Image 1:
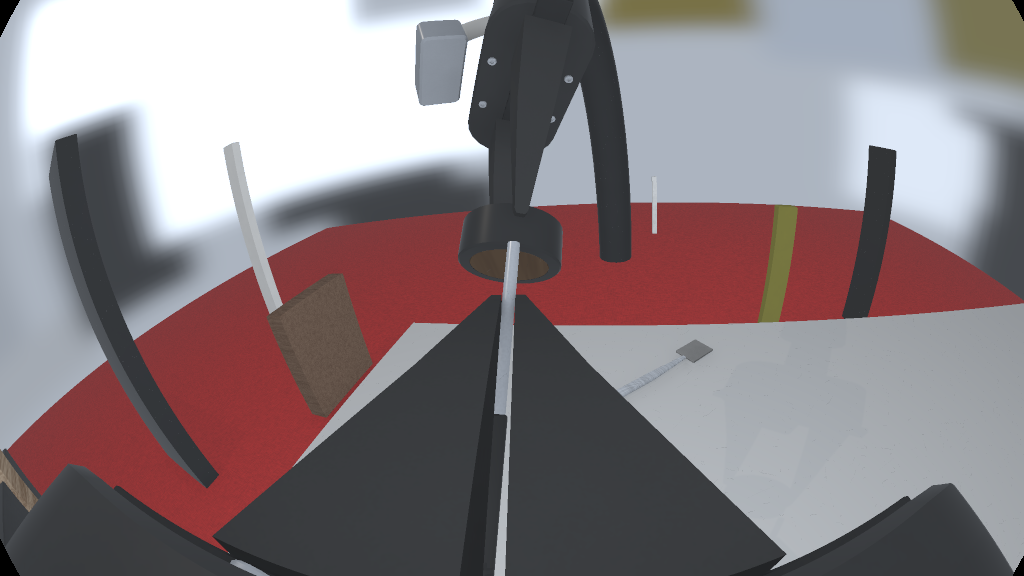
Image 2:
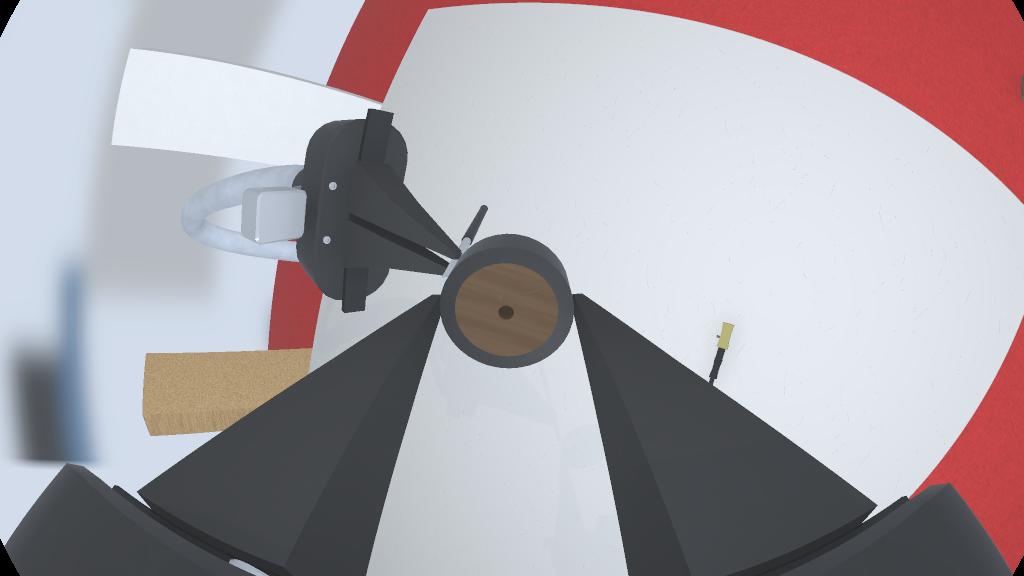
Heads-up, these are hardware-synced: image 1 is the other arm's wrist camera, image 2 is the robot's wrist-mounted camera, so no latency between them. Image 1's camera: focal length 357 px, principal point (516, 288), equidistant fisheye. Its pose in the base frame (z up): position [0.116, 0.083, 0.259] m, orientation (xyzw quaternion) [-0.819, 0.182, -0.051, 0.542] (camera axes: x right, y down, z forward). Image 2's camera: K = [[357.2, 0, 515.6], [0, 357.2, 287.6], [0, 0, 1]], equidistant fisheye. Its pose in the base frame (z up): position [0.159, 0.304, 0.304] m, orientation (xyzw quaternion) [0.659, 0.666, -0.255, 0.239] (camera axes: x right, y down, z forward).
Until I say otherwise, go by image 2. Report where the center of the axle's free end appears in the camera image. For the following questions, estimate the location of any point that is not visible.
(445, 282)
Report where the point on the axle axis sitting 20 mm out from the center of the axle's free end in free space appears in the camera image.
(434, 305)
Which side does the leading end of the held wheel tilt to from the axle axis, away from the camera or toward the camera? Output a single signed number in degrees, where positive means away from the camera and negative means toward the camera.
-0.6
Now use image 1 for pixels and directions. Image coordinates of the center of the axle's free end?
(513, 243)
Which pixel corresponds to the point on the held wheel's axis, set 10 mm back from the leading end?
(511, 245)
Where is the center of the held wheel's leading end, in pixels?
(509, 266)
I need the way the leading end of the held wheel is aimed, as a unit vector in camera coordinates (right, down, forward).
[-0.09, 0.94, -0.32]
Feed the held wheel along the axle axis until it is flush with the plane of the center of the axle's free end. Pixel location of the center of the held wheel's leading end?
(508, 270)
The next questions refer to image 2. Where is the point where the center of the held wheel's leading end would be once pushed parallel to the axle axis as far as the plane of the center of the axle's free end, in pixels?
(509, 289)
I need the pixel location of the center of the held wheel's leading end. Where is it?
(509, 291)
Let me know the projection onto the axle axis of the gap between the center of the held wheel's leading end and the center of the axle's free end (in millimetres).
1.6
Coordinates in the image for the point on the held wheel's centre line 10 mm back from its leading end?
(507, 302)
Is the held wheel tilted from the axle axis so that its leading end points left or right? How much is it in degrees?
2.0 deg right
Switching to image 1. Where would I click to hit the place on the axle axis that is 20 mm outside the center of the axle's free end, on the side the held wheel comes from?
(518, 197)
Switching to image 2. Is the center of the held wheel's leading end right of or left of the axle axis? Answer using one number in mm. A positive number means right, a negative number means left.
+23.5
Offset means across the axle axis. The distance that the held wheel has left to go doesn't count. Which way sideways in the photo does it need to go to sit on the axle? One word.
left
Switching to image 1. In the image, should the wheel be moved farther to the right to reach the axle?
Yes
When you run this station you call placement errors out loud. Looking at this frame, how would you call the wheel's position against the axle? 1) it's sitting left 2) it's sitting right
1
